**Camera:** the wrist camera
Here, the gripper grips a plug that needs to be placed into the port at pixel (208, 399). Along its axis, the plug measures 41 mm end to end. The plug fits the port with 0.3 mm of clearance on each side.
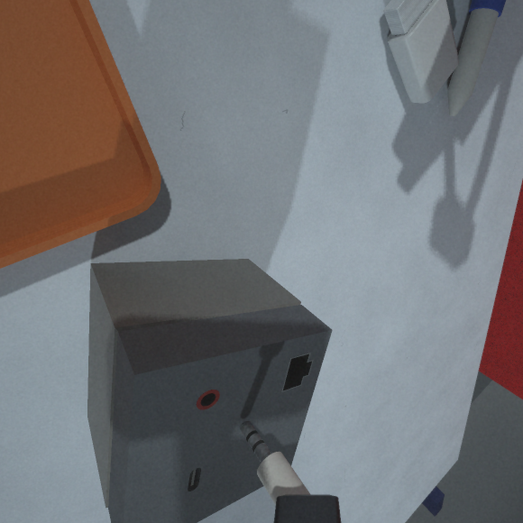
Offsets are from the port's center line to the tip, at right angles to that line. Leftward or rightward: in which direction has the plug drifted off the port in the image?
Rightward

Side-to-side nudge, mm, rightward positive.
-4 mm

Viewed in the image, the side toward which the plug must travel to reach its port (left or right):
Left

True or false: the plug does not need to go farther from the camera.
True

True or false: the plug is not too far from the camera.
False
